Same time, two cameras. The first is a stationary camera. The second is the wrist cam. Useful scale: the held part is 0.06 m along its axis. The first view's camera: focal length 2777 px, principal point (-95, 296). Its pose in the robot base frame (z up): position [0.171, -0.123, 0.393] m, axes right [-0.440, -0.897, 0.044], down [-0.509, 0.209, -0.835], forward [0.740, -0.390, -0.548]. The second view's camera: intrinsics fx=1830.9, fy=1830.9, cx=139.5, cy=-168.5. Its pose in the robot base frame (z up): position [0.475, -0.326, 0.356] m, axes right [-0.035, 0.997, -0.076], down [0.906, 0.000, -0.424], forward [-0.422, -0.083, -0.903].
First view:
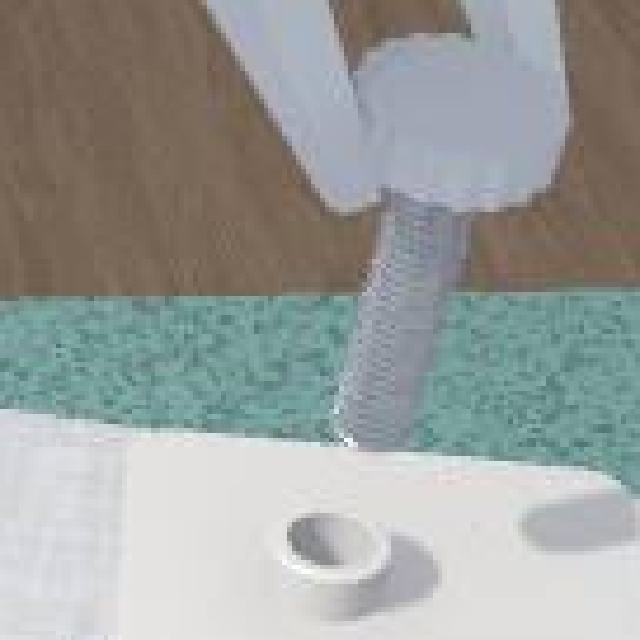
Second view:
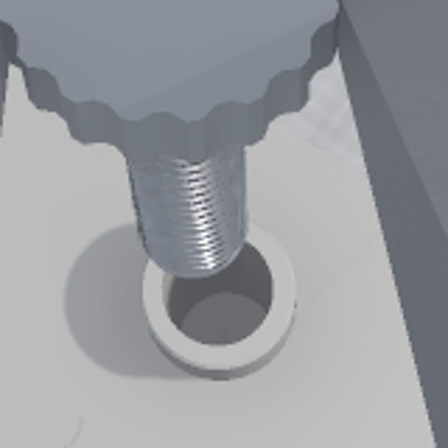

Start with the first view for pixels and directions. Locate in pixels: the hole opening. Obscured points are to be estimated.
(331, 540)

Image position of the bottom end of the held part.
(369, 427)

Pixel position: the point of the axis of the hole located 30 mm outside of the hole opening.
(358, 376)

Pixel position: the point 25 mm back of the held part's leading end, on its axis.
(406, 297)

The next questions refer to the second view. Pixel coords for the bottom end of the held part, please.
(192, 227)

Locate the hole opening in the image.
(217, 288)

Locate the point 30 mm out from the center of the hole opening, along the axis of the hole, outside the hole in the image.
(206, 230)

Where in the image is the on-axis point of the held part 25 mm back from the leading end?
(183, 133)

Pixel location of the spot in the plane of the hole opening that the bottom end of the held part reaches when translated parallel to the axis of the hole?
(201, 269)

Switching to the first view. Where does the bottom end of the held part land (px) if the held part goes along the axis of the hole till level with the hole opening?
(349, 545)

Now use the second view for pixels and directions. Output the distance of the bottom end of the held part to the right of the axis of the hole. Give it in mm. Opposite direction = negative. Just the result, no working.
-1.8

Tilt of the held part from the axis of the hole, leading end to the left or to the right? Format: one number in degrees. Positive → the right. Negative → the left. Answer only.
-0.9

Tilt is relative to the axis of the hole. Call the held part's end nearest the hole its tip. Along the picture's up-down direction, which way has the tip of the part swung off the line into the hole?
Downward

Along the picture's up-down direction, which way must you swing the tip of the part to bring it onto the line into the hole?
Upward

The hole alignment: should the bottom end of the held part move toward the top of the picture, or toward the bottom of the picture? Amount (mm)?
2.2 mm down

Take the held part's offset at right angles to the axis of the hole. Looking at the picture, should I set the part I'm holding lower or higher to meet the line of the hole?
lower
